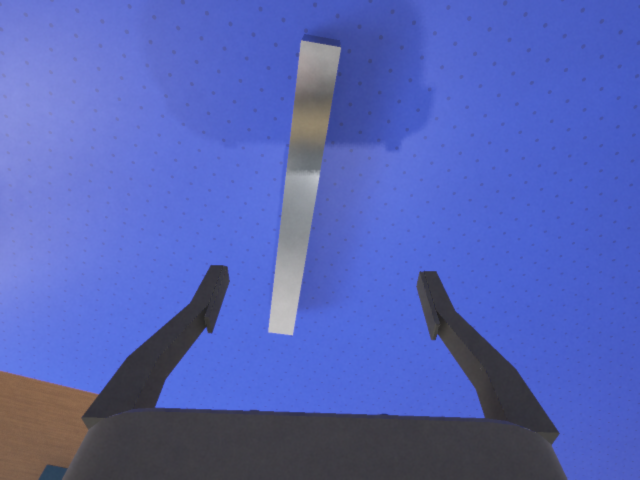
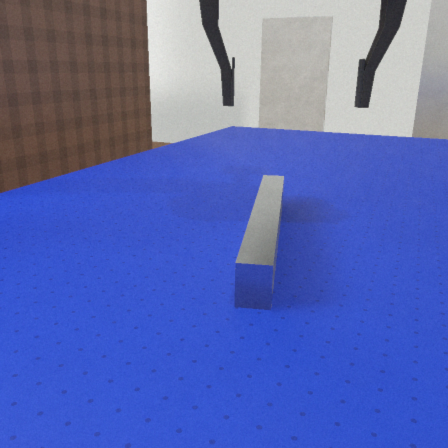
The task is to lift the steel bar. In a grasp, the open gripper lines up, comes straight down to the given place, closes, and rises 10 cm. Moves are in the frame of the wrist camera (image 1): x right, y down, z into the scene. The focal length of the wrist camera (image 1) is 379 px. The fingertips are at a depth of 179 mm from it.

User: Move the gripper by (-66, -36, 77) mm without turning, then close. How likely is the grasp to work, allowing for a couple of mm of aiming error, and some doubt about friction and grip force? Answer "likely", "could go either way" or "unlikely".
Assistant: unlikely

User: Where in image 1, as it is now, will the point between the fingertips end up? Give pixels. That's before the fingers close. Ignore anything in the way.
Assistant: (224, 212)

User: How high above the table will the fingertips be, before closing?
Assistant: 16 mm
